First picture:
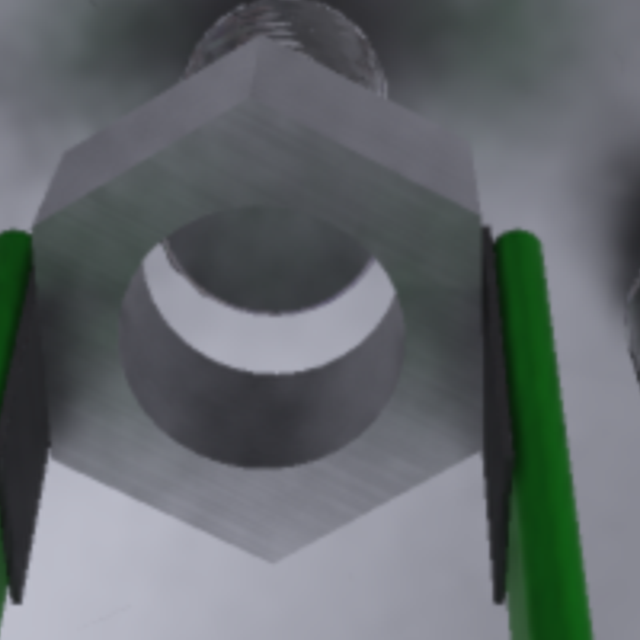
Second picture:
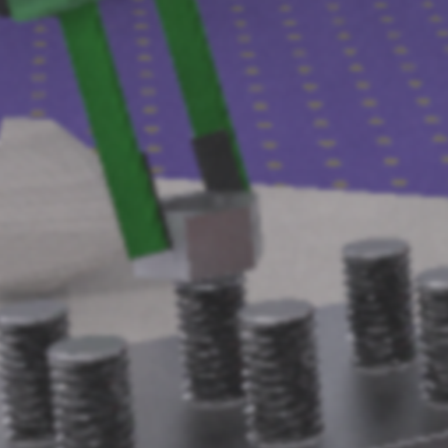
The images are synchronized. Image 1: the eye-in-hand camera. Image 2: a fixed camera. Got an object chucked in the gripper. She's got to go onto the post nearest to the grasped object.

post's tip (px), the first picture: [272, 209]
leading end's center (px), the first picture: [271, 255]
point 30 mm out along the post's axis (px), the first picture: [256, 360]
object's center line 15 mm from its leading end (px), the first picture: [262, 329]
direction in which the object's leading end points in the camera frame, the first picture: [0.01, -0.35, 0.94]
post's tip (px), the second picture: [209, 276]
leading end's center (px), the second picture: [200, 265]
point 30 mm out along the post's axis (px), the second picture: [199, 165]
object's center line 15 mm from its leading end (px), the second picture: [195, 210]
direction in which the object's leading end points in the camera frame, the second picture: [0.07, 0.99, 0.12]
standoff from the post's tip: 2.7 mm
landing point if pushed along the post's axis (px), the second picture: [200, 275]
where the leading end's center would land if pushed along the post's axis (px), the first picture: [273, 243]
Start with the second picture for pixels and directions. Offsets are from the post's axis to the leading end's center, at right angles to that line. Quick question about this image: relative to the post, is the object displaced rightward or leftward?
It's displaced leftward.
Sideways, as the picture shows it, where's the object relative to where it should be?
Too far left
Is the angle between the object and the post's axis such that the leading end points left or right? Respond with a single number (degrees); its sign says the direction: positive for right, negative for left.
0.0
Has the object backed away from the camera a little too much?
Yes
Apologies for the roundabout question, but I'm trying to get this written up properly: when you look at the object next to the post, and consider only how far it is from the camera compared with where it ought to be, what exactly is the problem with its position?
It's too far from the camera
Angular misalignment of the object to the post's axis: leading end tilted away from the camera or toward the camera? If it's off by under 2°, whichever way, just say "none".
none
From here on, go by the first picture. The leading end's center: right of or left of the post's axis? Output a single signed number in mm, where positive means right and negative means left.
0.4
